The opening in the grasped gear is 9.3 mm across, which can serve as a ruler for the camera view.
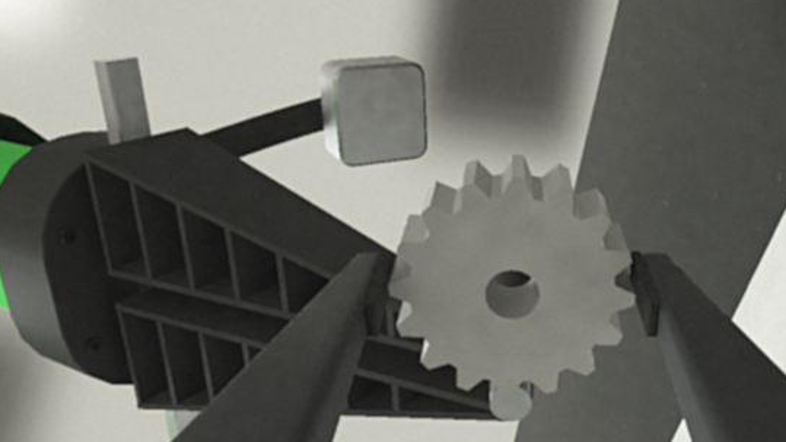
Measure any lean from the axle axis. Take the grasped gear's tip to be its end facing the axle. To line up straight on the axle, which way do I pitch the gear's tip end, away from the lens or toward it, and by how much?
Away from the lens, 2°
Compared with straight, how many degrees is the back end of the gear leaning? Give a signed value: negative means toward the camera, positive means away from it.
+2°
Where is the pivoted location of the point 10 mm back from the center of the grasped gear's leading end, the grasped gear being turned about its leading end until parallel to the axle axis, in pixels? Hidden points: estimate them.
(512,287)
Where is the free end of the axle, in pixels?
(510,403)
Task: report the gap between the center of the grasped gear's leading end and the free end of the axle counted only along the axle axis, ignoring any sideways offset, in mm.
10.9
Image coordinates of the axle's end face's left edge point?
(489,403)
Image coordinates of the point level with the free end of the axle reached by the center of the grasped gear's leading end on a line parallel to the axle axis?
(511,243)
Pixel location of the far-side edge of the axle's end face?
(510,421)
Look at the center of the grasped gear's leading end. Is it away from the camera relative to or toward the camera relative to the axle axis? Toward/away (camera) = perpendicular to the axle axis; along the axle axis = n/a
Toward
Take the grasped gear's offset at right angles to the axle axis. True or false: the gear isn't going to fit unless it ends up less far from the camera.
False
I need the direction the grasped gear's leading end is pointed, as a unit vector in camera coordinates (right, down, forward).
[0.00, -0.43, 0.90]
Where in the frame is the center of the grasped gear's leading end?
(512,264)
